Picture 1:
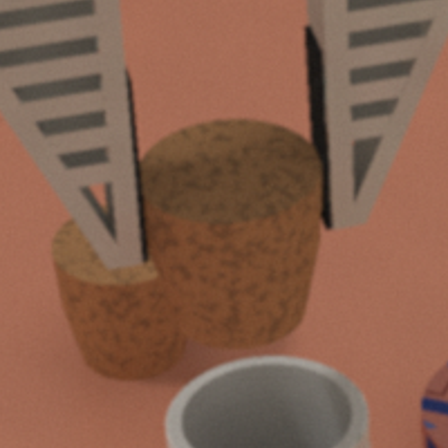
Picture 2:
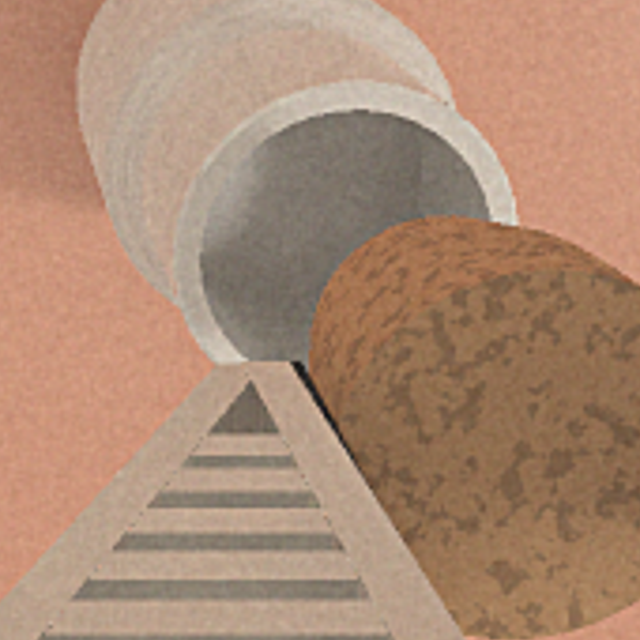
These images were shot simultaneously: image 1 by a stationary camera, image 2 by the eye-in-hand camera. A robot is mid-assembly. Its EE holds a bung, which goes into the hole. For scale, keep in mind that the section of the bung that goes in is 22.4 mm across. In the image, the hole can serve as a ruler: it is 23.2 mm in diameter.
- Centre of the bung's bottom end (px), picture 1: (239, 309)
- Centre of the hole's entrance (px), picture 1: (266, 416)
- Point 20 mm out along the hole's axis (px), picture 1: (257, 298)
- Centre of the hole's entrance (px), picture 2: (345, 253)
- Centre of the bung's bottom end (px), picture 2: (434, 335)
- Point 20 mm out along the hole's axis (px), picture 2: (406, 337)
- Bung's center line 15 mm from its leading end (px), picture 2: (495, 414)
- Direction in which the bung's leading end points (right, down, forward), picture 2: [0.00, -0.35, 0.94]
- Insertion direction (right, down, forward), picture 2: [0.00, -0.35, 0.94]
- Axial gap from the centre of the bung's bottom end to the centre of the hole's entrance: 18.4 mm
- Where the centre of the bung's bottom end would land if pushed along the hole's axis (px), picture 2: (376, 258)
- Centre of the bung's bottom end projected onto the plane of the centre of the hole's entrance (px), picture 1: (248, 418)
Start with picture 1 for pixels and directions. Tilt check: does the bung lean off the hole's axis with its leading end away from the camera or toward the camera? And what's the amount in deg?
0.0°
